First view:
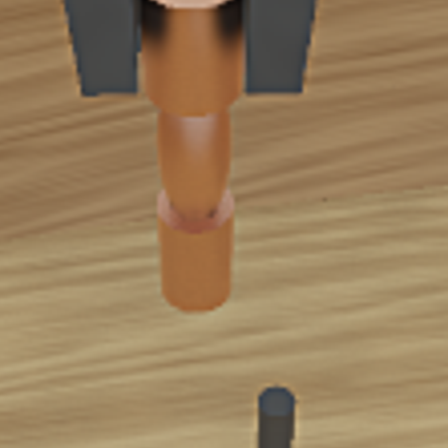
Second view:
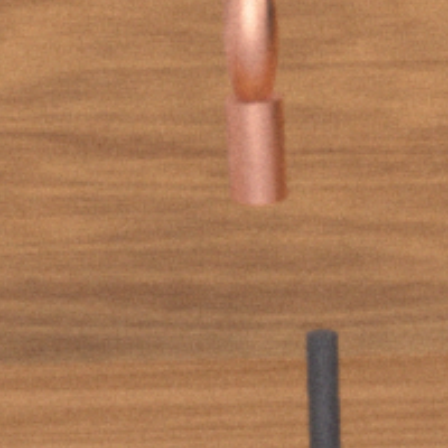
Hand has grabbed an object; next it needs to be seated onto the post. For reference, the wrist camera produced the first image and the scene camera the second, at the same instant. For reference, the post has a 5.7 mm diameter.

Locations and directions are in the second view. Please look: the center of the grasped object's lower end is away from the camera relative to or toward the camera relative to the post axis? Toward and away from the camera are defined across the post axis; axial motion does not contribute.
away
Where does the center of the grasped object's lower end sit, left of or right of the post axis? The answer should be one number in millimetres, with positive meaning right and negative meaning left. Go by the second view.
-10.0
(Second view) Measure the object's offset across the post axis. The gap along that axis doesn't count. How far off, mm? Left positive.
10.0 mm
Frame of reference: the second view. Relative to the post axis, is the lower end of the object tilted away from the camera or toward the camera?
away
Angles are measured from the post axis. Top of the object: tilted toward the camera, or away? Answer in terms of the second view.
Toward
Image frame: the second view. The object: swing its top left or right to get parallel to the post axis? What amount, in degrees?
0.5° right
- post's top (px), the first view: (276, 401)
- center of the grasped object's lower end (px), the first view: (196, 285)
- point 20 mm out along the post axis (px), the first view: (280, 315)
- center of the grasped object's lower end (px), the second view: (258, 198)
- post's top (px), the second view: (321, 333)
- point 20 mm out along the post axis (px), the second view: (318, 220)
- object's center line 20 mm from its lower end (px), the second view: (253, 82)
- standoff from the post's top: 22.8 mm
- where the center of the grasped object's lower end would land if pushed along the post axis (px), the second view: (263, 325)
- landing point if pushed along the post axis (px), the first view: (200, 384)
